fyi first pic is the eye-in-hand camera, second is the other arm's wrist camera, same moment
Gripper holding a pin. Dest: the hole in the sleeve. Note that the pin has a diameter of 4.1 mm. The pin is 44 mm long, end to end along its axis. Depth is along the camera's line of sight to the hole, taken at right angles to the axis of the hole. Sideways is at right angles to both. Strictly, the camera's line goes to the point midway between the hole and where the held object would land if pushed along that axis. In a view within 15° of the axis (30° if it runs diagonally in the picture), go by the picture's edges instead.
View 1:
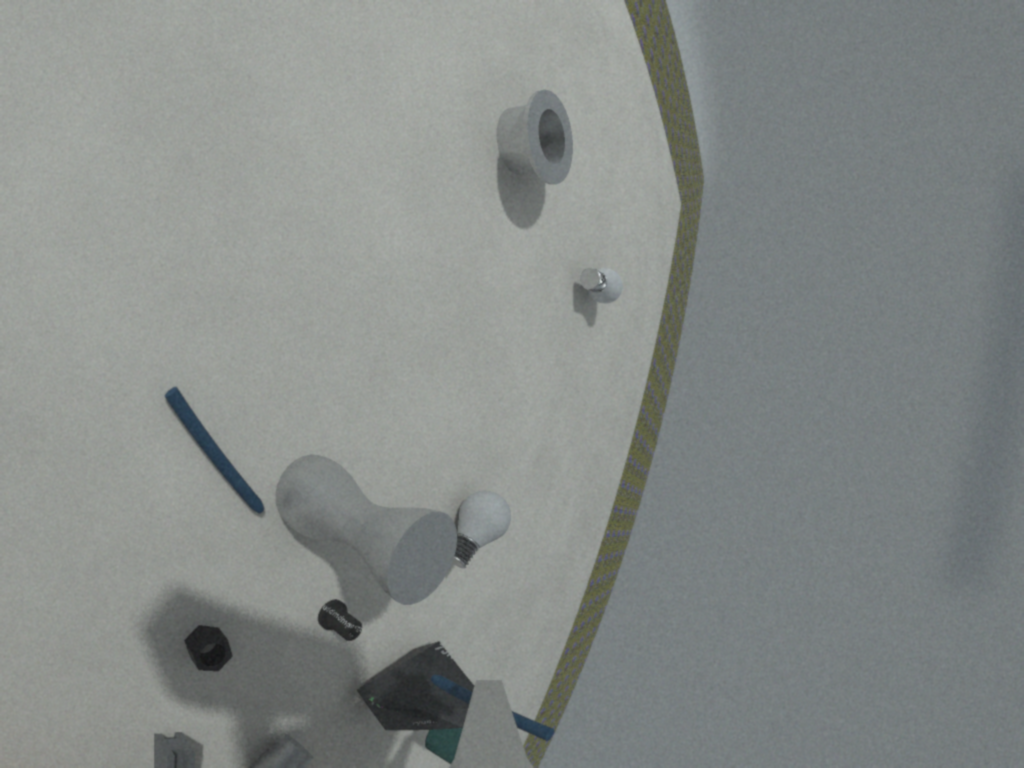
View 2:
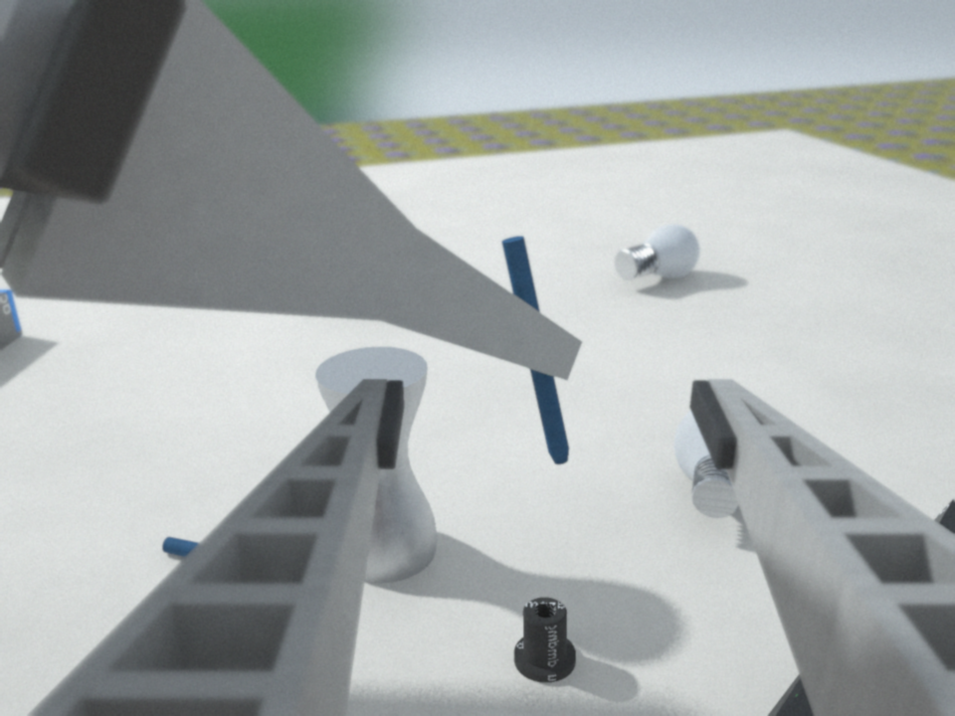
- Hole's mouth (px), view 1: [353, 631]
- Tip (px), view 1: [433, 678]
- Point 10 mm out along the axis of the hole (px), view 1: [372, 645]
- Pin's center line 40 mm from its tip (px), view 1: [537, 729]
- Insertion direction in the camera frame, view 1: [-0.85, -0.17, 0.50]
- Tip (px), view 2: [561, 461]
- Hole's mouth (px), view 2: [545, 610]
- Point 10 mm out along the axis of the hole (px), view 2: [545, 571]
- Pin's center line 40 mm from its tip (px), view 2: [517, 261]
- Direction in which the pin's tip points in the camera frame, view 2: [0.22, 0.92, 0.32]
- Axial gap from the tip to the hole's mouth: 34.6 mm
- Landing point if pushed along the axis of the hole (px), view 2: [559, 604]
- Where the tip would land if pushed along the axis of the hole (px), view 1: [361, 628]
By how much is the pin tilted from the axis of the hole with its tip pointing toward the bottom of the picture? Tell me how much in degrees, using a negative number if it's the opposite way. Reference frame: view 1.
2
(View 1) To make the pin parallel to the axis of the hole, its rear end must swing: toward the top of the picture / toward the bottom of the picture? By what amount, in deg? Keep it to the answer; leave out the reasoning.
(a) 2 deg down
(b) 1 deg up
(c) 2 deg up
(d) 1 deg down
a
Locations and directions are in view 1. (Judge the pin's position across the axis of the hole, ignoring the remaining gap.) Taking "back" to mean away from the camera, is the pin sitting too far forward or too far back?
too far back
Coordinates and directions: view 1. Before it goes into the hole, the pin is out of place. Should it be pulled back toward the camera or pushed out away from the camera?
Pulled back
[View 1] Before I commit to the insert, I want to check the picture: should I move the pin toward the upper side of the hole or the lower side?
Move it toward the lower side in the picture.
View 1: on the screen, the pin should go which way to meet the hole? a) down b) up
a
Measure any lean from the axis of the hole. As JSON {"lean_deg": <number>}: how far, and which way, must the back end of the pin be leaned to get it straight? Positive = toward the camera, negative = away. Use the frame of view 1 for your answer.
{"lean_deg": -12}
